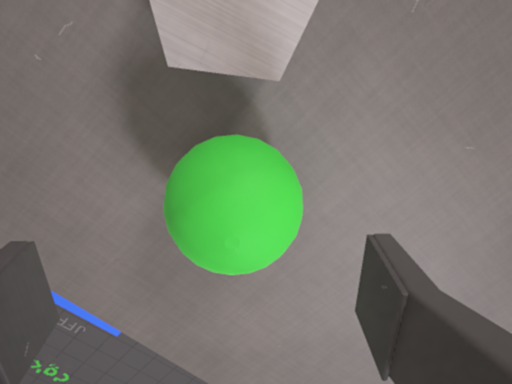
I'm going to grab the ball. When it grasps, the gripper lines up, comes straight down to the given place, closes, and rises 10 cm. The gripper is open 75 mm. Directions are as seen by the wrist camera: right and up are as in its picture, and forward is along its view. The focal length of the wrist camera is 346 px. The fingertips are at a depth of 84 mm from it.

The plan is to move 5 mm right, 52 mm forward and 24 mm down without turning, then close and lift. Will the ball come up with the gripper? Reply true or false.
false

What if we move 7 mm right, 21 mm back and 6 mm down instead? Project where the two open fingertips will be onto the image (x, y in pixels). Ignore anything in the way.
(15, 343) and (431, 331)

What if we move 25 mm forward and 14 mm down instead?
(97, 307) and (336, 300)

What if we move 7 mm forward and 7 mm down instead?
(65, 301) and (351, 294)
